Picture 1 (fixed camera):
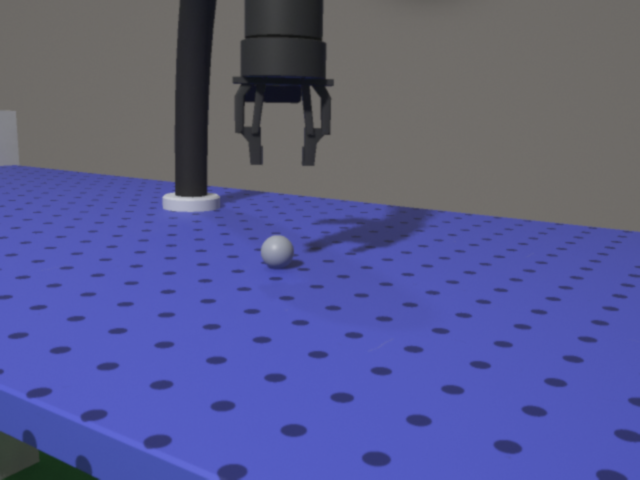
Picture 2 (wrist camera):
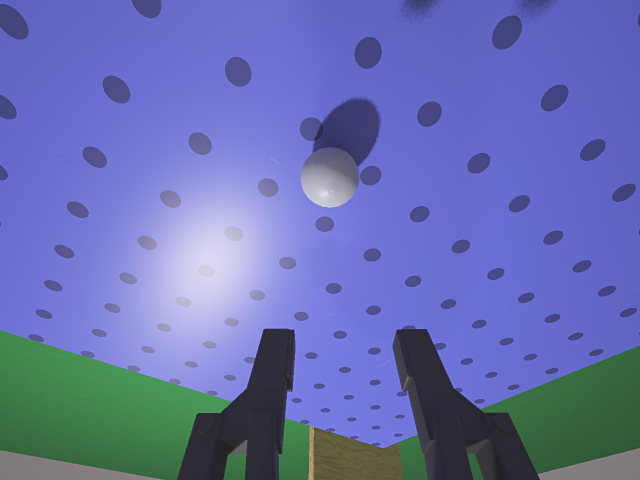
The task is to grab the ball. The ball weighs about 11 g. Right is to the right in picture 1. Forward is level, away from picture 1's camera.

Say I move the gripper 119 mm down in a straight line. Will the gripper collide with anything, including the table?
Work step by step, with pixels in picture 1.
Path of the gripper's tip: (282, 165) to (281, 286)
Height above the table: 105 mm to -14 mm
After 105 mm, a finger hits the table at (301, 272).
Answer: Yes.
